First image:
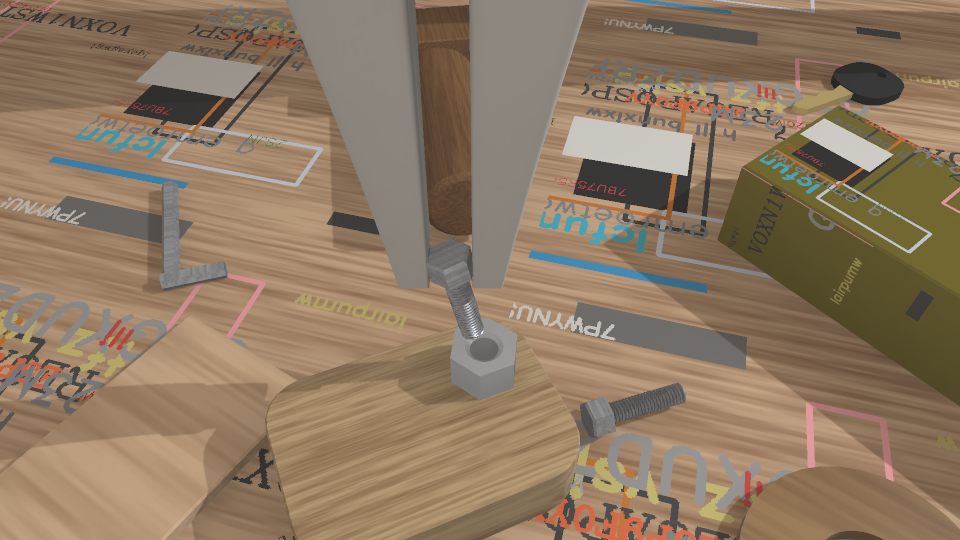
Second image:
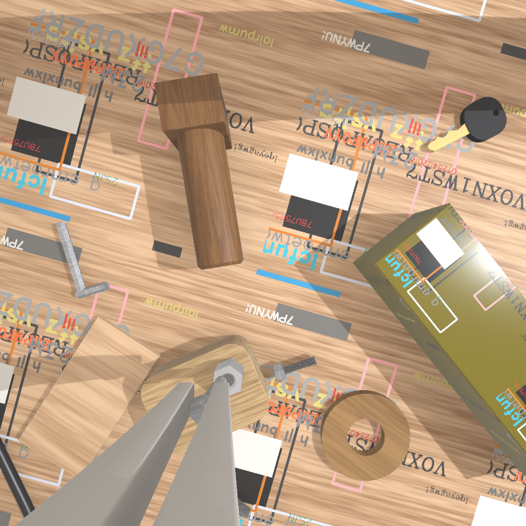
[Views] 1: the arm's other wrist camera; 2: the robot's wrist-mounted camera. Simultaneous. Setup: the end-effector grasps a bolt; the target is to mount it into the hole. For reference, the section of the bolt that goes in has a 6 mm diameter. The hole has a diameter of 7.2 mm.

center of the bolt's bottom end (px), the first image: (472, 330)
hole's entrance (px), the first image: (484, 346)
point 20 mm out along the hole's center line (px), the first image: (484, 293)
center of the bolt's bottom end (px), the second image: (221, 380)
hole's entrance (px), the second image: (227, 381)
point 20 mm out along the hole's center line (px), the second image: (221, 401)
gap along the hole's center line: 3.6 mm
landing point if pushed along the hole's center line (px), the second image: (222, 377)
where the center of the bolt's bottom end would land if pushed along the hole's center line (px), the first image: (472, 339)
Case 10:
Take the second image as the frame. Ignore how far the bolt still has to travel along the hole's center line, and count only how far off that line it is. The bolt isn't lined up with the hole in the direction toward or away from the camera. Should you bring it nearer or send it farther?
Farther
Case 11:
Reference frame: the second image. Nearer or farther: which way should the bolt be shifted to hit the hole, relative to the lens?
Farther
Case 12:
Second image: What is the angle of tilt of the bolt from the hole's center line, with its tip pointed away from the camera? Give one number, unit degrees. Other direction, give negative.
-4.2
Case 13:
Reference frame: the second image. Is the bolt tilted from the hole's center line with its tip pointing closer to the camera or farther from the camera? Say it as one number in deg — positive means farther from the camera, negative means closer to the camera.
-4.2
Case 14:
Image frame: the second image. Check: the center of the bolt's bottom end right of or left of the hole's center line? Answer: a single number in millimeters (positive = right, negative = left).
-3.3
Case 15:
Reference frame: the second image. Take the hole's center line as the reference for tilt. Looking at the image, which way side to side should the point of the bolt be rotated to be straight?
Left
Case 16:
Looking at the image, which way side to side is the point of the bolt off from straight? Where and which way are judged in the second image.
Right
